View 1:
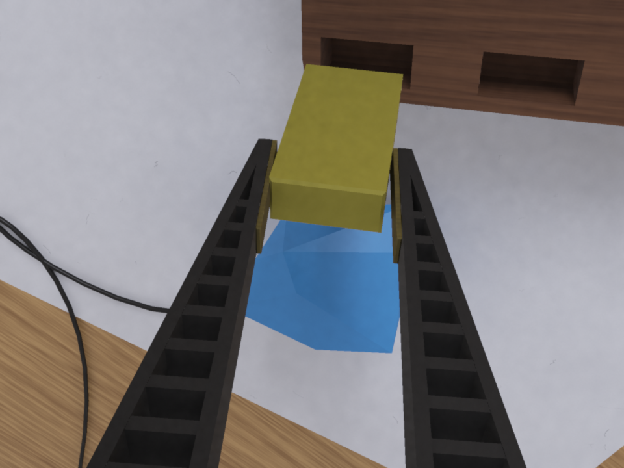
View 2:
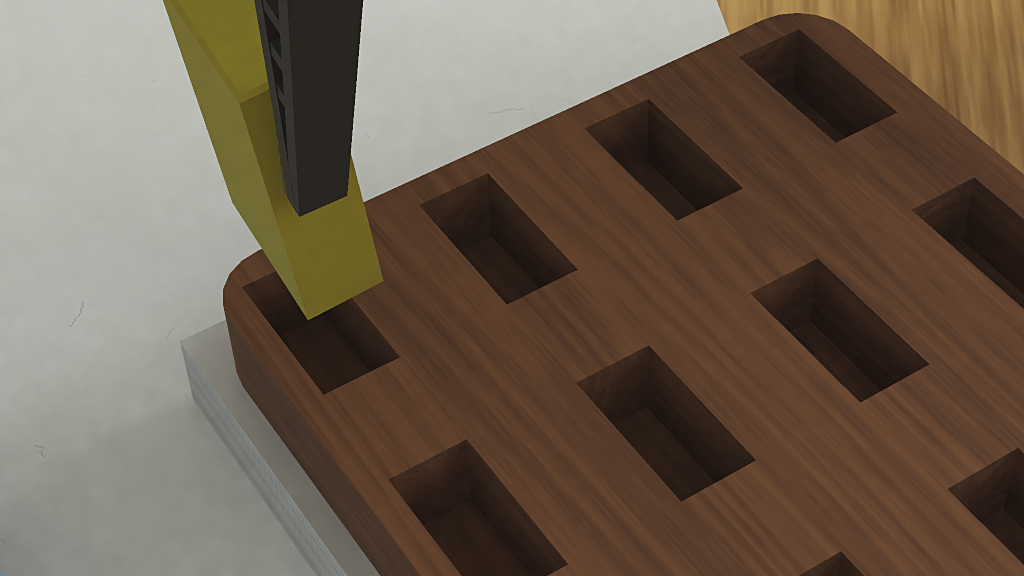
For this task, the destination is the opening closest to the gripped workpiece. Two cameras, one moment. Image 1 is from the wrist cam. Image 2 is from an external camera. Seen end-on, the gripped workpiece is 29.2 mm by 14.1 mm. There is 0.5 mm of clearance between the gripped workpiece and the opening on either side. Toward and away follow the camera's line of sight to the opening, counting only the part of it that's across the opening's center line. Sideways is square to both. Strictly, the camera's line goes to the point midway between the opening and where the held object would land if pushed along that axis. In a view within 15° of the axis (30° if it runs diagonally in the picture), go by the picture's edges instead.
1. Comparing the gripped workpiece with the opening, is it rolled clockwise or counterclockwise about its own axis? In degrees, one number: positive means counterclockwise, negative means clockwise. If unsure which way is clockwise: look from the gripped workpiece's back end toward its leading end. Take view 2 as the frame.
-3
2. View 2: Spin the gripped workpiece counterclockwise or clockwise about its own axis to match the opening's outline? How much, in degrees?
Counterclockwise, 3 degrees
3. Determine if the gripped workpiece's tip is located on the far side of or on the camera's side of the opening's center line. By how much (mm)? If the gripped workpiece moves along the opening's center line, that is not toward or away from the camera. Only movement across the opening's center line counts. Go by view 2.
0 mm
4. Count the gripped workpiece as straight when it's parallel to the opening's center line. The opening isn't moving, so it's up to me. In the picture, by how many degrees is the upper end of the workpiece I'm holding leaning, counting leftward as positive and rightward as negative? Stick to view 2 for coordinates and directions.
5°
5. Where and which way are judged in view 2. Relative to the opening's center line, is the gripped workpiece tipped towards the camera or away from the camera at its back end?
Towards
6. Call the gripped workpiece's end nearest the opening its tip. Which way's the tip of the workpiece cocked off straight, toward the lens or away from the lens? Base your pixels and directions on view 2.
Away
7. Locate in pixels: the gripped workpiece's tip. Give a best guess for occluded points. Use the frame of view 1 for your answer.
(353, 87)
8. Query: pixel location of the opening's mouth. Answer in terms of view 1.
(365, 63)
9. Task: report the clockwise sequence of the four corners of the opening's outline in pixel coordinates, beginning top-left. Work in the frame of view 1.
(320, 37), (413, 45), (410, 89), (320, 80)
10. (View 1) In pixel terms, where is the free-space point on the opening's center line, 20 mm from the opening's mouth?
(353, 88)
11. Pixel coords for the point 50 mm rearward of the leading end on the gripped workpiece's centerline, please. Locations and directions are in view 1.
(329, 192)
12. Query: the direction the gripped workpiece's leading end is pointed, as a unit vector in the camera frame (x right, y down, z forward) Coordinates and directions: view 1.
[0.16, -0.68, 0.71]
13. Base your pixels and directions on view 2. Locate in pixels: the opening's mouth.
(319, 321)
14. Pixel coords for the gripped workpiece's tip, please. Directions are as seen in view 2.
(307, 243)
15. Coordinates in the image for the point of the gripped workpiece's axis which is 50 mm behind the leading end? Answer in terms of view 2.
(246, 43)
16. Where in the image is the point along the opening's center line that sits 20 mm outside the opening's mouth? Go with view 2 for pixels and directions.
(307, 241)
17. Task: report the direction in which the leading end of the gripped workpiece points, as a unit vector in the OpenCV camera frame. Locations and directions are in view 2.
[0.10, 0.57, 0.81]
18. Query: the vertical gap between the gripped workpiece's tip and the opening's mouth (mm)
19 mm
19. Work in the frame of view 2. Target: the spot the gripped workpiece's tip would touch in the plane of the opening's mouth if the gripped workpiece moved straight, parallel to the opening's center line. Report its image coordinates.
(318, 320)
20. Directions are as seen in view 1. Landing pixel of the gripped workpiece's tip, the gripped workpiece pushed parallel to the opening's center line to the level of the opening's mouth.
(365, 63)
